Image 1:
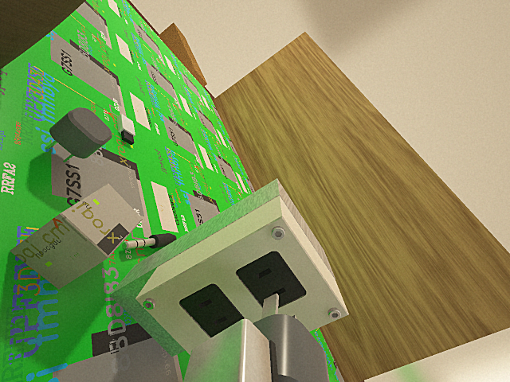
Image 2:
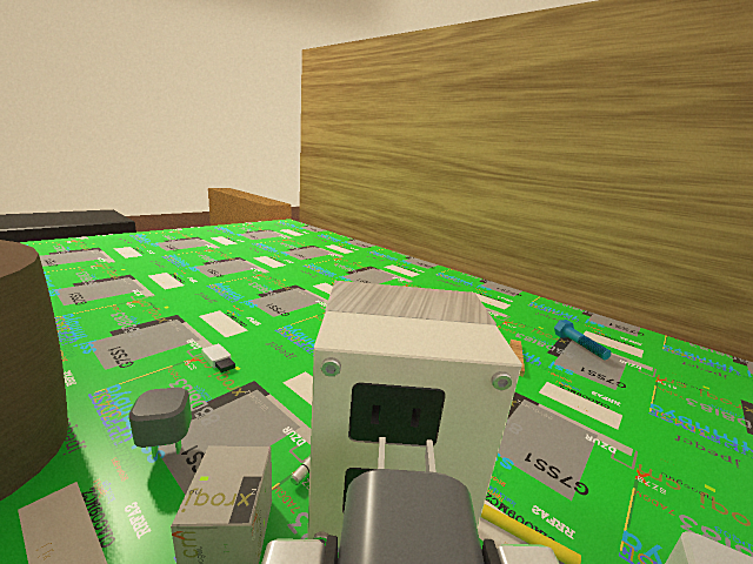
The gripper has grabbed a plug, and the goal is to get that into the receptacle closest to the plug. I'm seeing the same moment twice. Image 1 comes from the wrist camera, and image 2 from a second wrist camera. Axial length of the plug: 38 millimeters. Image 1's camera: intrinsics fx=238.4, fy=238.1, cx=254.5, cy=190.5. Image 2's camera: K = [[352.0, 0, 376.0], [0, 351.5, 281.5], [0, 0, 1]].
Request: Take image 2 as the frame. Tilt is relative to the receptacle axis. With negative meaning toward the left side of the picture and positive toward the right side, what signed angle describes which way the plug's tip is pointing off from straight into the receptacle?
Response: +3°

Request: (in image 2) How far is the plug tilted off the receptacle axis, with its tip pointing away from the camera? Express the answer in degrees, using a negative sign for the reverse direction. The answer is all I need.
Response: -4

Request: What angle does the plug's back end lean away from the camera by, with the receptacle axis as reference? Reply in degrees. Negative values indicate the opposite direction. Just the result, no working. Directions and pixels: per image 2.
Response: +4

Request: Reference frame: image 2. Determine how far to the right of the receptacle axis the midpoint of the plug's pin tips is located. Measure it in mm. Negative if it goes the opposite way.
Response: +2.1

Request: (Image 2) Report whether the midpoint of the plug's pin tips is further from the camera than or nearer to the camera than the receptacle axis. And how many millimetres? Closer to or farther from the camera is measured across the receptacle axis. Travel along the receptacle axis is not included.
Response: 2.8 mm nearer

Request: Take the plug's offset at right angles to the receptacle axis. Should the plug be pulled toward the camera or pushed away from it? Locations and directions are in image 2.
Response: pushed
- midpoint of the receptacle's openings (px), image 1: (271, 283)
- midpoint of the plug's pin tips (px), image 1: (280, 307)
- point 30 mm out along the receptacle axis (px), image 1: (272, 341)
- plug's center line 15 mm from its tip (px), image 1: (278, 341)
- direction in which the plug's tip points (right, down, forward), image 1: [0.14, -0.33, 0.94]
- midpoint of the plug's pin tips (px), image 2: (405, 445)
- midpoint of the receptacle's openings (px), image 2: (395, 416)
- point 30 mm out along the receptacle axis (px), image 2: (401, 504)
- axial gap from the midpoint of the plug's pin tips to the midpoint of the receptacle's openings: 15.0 mm
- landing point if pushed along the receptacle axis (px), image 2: (401, 408)
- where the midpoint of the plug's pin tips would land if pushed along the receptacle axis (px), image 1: (278, 282)
